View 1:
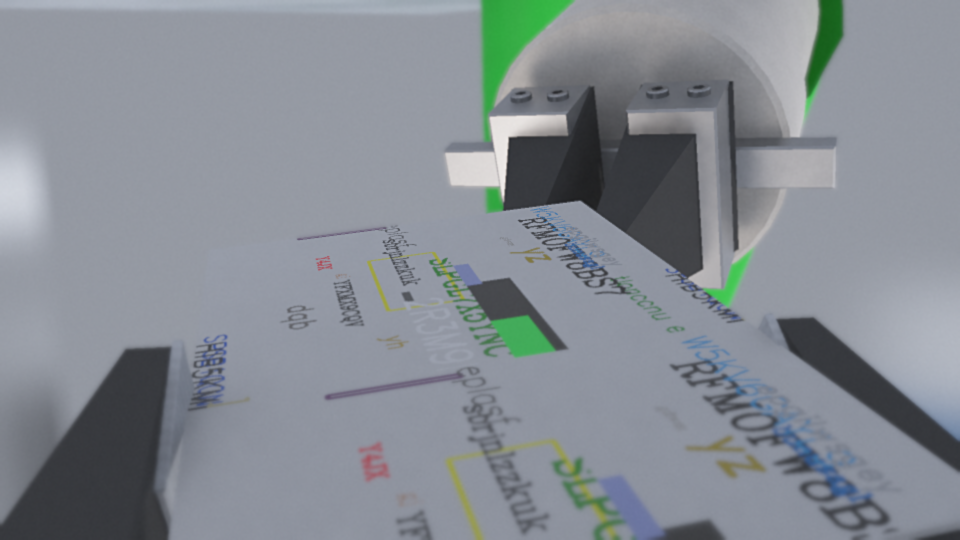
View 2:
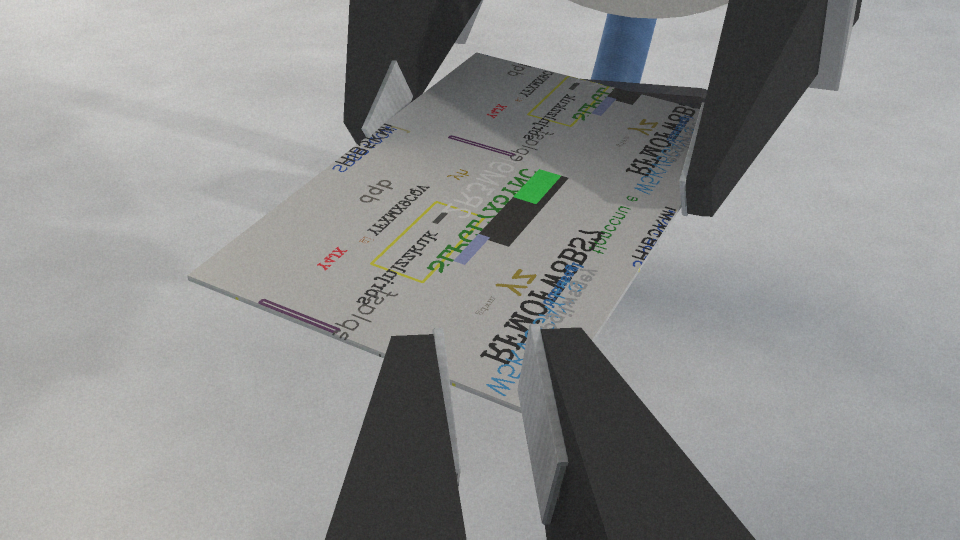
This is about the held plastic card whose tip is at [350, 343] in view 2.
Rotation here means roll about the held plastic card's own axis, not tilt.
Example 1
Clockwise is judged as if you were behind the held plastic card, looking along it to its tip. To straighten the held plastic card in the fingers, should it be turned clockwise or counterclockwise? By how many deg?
clockwise, 5°

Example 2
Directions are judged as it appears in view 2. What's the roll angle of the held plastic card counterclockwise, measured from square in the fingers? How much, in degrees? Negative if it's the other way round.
-5
